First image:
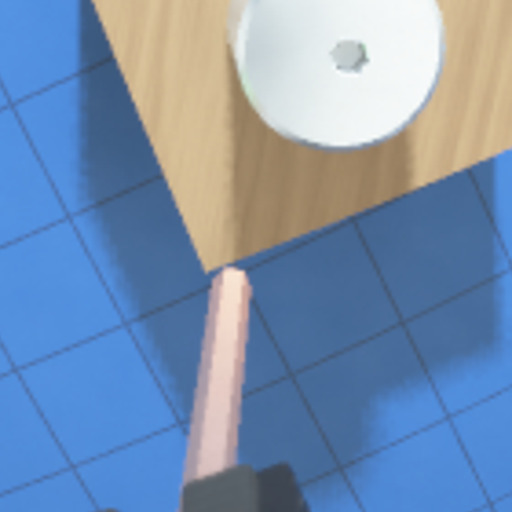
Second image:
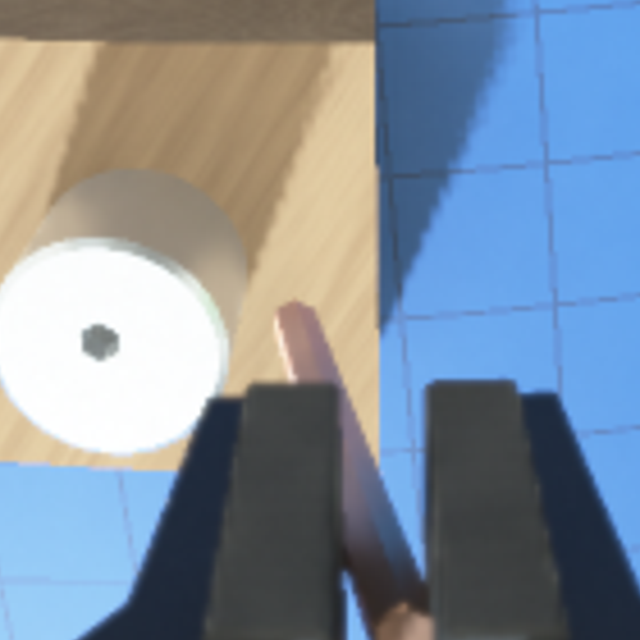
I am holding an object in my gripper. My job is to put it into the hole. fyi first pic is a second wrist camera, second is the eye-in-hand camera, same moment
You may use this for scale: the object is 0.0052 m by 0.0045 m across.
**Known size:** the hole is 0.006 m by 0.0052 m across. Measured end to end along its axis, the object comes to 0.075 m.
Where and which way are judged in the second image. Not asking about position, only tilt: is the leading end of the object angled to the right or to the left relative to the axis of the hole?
Left
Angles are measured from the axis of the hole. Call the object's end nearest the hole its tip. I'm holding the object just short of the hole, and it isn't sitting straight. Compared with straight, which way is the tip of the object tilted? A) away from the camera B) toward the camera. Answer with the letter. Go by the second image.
A
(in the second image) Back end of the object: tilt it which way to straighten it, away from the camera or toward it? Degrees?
Away from the camera, 8°
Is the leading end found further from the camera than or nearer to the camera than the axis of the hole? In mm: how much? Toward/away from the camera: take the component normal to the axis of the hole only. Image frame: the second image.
24.6 mm nearer
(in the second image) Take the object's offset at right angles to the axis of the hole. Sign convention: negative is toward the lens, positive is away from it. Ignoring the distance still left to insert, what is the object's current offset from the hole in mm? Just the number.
-24.6
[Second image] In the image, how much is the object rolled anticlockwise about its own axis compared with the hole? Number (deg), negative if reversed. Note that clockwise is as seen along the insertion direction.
0
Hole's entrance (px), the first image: (350, 57)
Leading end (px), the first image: (231, 282)
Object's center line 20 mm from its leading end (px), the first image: (222, 358)
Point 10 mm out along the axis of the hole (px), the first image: (360, 67)
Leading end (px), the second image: (294, 319)
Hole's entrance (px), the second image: (99, 343)
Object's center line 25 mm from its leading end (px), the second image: (319, 393)
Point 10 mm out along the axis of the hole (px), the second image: (86, 373)
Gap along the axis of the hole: 30.0 mm
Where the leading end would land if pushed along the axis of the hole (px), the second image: (306, 231)
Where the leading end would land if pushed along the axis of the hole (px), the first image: (222, 220)
